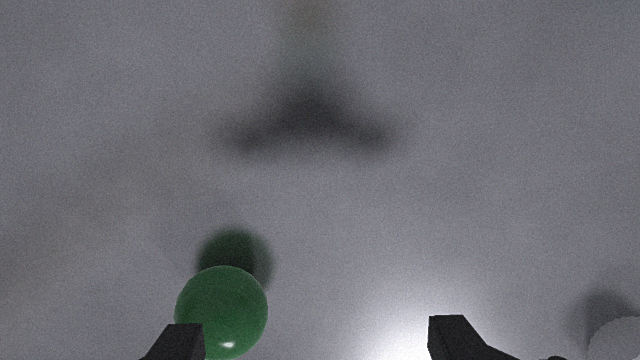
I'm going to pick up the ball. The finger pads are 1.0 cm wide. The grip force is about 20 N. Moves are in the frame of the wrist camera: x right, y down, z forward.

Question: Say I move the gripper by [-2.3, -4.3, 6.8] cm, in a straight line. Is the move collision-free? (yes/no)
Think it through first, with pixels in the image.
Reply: Path of the gripper's tip: [316, 335] to [258, 170]
Height above the table: 8.6 cm to 0.7 cm
Nothing is in the way.
Answer: yes

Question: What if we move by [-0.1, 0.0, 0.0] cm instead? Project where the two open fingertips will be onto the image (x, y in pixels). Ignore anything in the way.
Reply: [198, 338] and [421, 331]

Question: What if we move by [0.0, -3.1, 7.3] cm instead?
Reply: [248, 201] and [386, 197]
